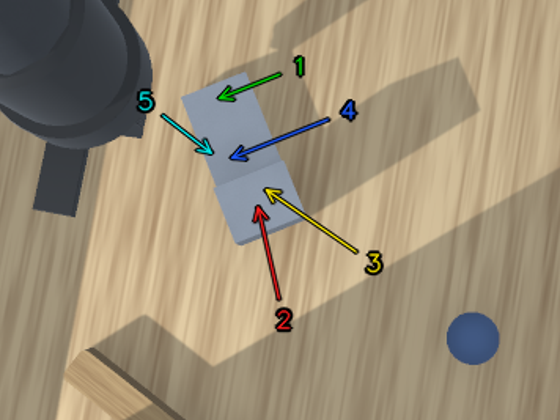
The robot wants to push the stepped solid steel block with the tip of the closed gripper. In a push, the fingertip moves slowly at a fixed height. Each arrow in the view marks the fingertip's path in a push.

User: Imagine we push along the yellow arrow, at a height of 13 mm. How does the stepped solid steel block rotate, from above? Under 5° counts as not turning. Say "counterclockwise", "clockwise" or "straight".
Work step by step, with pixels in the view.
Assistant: The push goes from [356, 251] to [266, 190].
In the view, it goes mostly left.
The center of mass is at [251, 180].
The push's line passes through the center of mass.
Pushing left, through the center of mass, slides it with almost no turn.
Answer: straight
